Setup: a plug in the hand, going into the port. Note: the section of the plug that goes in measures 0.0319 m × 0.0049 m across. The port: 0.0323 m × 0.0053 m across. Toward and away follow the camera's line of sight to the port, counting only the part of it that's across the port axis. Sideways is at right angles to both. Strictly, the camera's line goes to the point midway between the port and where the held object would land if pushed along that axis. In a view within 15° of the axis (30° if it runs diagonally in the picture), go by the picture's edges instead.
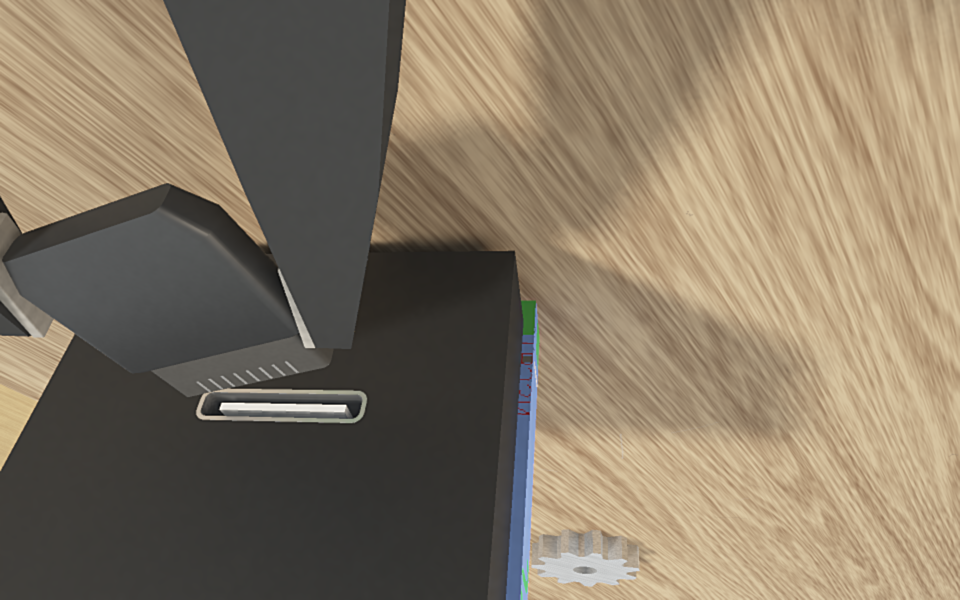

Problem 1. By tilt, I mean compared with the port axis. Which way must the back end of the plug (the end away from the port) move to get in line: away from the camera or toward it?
Toward it
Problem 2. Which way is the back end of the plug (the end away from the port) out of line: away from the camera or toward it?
Away from the camera
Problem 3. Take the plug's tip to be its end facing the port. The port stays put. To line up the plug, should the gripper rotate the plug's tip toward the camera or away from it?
Rotate the tip 12° away from the camera.
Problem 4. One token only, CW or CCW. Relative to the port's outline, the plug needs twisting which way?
CW
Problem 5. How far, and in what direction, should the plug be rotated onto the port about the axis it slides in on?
3 degrees clockwise
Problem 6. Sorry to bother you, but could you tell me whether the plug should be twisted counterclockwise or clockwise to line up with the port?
Clockwise
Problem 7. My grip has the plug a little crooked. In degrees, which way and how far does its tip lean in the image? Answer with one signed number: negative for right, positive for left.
-11°
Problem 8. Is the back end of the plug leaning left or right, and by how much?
Left, 11°
